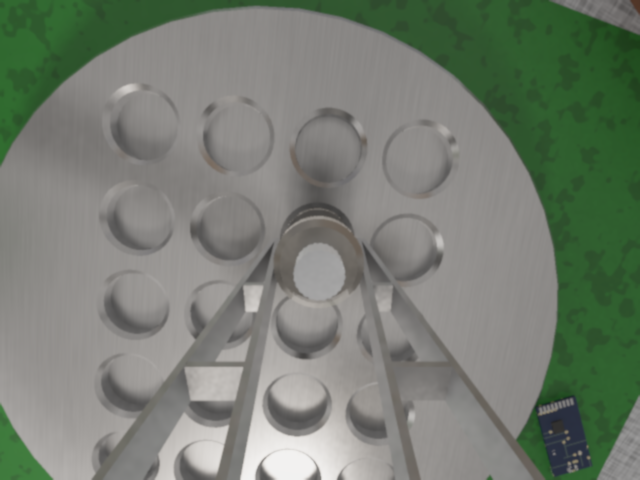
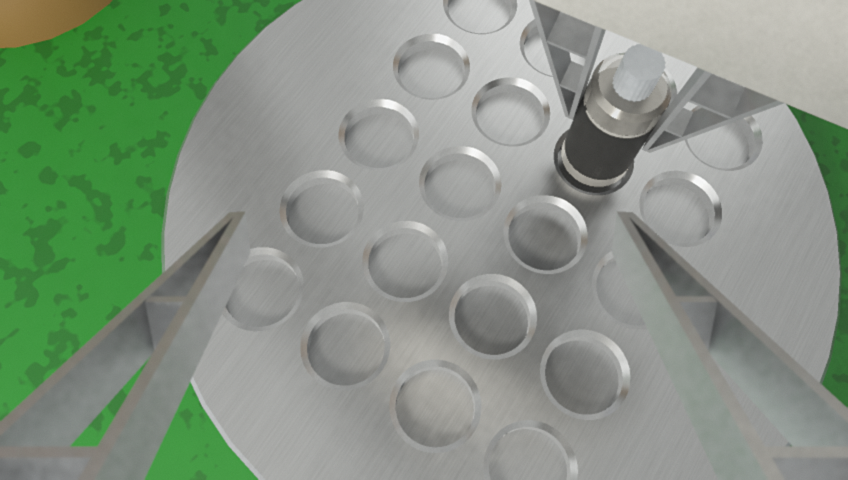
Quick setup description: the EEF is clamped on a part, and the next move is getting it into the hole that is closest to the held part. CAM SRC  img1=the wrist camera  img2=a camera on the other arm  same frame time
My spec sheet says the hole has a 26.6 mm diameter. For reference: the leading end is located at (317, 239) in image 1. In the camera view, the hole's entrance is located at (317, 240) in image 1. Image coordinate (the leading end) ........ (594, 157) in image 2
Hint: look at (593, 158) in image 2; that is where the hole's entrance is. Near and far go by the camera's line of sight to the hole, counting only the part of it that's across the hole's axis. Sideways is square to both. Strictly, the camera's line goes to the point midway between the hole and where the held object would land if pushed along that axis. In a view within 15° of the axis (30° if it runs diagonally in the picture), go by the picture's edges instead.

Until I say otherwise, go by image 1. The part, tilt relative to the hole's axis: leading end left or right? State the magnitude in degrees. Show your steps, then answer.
Leading end at (317, 239)
50 mm back along its center line: (318, 264)
If it were straight, that would be at (316, 264)
The difference has a component of 1.8 px right
At about 3.56 px/mm, that's 1.8 / 3.56 = 0.5 mm
Its tail end leans asin(0.5 / 50) = 1° that way, so its leading end points left
Answer: left, 1°
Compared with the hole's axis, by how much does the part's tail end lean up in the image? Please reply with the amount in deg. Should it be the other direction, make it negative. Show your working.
Leading end at (317, 239)
50 mm back along its center line: (318, 264)
If it were straight, that would be at (316, 264)
The difference has a component of 0.4 px down in the image
At about 3.49 px/mm, that's 0.4 / 3.49 = 0.1 mm
Its tail end leans asin(0.1 / 50) = 0° that way
Answer: 0
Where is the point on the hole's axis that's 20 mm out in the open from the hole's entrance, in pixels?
(317, 247)
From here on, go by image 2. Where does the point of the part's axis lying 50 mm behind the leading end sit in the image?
(631, 86)
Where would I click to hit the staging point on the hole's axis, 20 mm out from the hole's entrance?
(606, 132)
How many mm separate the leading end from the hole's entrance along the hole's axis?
0.3 mm
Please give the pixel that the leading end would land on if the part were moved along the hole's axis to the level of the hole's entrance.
(594, 158)
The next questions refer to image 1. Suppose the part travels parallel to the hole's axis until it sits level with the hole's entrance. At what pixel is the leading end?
(317, 239)
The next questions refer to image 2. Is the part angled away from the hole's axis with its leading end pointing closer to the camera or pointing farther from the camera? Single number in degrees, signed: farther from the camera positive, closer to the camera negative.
0
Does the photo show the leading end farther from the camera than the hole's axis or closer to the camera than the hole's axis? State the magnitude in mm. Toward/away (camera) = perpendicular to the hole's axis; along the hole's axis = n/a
farther, 0.2 mm
